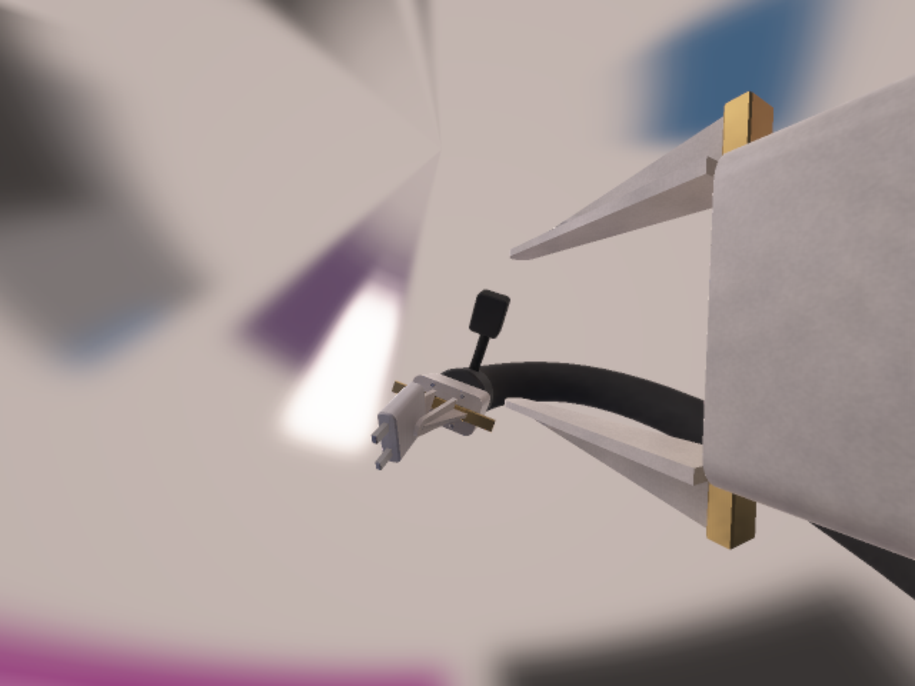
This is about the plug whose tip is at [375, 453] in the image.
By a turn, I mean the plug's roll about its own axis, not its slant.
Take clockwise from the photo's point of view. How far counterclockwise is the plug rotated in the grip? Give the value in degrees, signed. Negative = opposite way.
+12
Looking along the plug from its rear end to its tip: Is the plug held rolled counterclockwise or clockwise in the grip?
Clockwise
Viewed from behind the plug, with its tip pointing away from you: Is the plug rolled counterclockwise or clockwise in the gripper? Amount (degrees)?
Clockwise, 12°
